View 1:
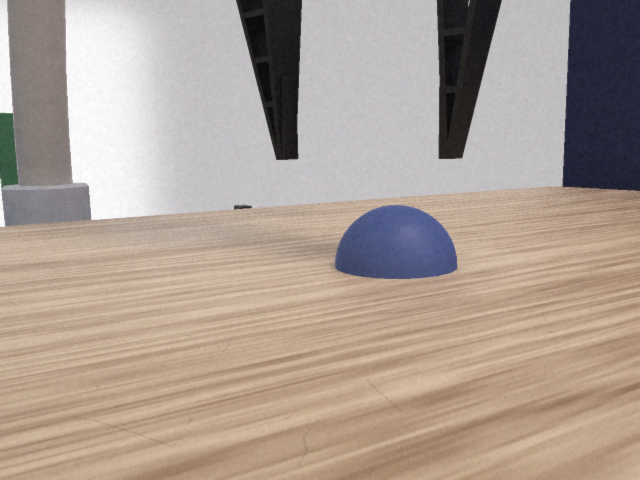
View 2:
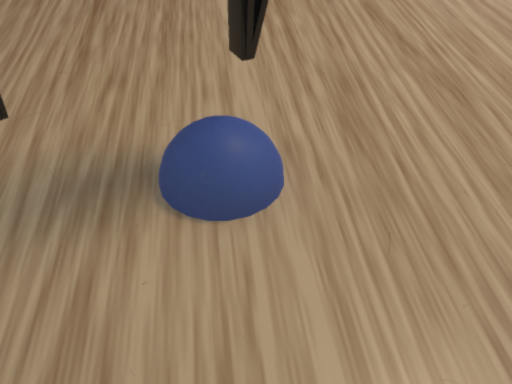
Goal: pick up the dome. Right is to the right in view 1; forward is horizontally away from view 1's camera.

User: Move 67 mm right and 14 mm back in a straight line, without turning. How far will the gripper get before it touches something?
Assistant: All the way
